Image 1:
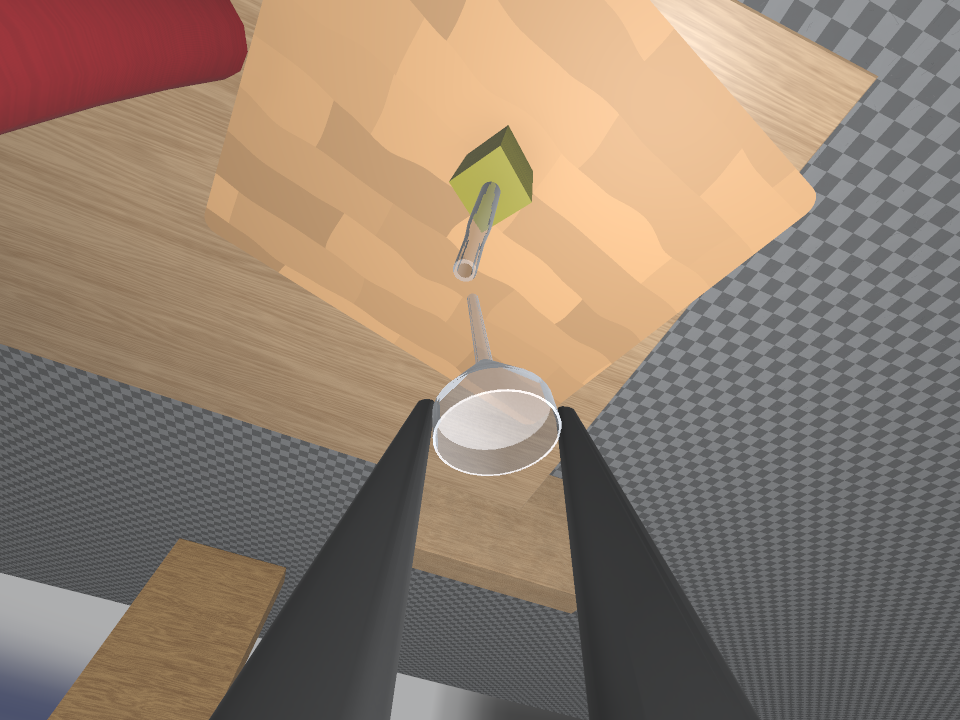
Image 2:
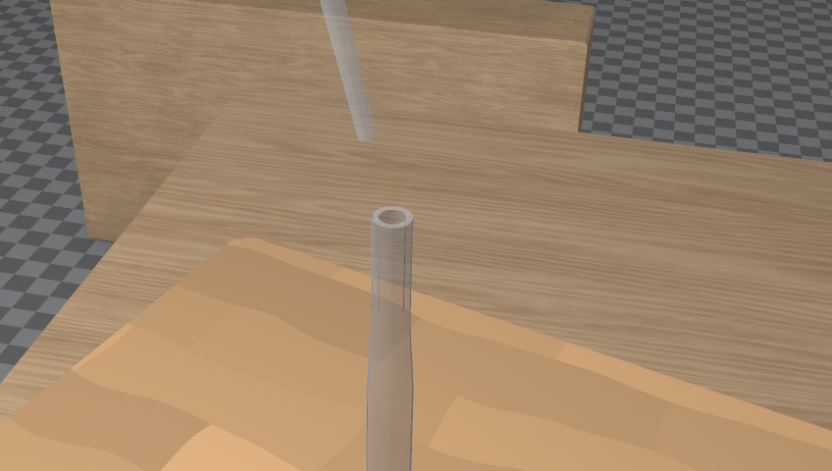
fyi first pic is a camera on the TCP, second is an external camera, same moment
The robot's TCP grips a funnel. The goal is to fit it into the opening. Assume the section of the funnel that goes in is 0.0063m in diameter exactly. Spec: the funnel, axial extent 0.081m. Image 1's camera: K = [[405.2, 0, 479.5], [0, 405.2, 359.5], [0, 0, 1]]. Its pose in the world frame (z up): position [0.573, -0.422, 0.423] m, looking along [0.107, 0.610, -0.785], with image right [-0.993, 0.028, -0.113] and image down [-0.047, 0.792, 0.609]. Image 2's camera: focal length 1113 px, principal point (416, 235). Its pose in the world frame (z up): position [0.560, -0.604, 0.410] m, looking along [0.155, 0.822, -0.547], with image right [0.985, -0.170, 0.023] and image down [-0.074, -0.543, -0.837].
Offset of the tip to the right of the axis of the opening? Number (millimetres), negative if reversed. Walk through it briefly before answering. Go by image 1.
Tip at (472, 298), opening at (464, 270)
Gap along the axis ≈ 26.6 mm
Pushed straight in, it lands at (479, 272)
Its miss has a component of 14.5 px to the right
Scale that way ≈ 2.0 px/mm
Offset = 14.5 / 2.0 = 7.2 mm
Answer: 7.2
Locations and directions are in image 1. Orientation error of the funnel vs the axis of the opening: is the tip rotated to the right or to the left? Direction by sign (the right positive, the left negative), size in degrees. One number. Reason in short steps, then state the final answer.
Tip at (472, 298)
50 mm back along its center line: (485, 370)
If it were straight, that would be at (454, 367)
The difference has a component of 30.4 px to the right
At about 2.82 px/mm, that's 30.4 / 2.82 = 10.8 mm
Its rear end leans asin(10.8 / 50) = 12° that way, so its tip points to the left
Answer: -12
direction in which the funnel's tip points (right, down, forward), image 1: [-0.11, -0.63, 0.77]
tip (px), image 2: (366, 136)
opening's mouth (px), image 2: (392, 217)
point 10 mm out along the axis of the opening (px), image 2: (392, 187)
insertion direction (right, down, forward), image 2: [-0.02, 0.84, 0.55]
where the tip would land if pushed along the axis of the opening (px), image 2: (366, 217)
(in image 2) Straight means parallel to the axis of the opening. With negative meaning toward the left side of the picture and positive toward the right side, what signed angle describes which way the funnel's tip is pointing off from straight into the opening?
+13°
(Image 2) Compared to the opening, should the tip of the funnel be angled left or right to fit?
Left.
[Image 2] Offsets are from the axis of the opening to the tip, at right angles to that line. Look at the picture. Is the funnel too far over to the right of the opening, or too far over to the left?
left
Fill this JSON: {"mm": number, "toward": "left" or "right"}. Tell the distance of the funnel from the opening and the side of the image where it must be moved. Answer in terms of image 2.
{"mm": 7.4, "toward": "right"}
